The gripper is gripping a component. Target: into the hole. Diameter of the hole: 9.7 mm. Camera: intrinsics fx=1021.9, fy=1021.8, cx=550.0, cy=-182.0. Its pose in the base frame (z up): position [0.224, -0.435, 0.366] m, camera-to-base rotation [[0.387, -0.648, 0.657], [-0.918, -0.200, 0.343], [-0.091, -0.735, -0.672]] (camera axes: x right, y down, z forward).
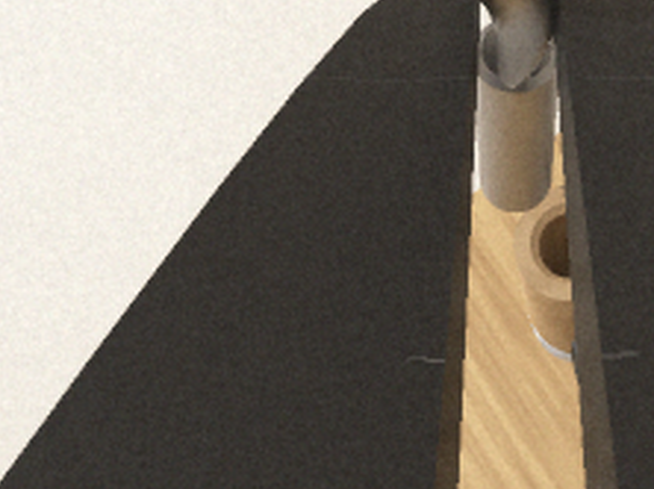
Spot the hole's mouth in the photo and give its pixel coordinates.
[571, 241]

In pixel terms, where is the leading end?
[515, 179]

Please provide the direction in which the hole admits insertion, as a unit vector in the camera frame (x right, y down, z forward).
[0.09, 0.74, 0.67]

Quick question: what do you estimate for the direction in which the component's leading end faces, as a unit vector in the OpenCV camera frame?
[-0.03, 0.68, 0.73]

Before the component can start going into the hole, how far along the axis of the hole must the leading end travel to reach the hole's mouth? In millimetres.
22.9 mm

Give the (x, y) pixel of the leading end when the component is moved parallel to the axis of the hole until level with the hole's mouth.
[534, 261]

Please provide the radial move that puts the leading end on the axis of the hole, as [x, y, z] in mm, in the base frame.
[4.5, -3.8, 0.0]

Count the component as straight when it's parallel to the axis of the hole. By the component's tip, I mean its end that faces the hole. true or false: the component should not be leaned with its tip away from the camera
true

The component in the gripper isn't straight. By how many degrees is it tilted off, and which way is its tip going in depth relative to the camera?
6°, tip away from the camera

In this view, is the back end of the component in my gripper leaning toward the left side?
No

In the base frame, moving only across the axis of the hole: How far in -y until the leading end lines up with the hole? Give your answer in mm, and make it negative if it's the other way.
3.8

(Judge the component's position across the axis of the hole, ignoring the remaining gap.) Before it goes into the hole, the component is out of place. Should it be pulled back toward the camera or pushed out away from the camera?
Pushed out

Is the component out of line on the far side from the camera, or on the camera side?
On the camera side, 1.6 mm.

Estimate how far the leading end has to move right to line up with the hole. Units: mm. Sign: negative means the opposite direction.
5.7

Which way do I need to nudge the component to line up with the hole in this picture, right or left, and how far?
Right, 5.7 mm

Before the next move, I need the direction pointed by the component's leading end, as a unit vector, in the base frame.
[0.03, 0.14, -0.99]

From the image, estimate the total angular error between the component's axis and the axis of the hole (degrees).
9
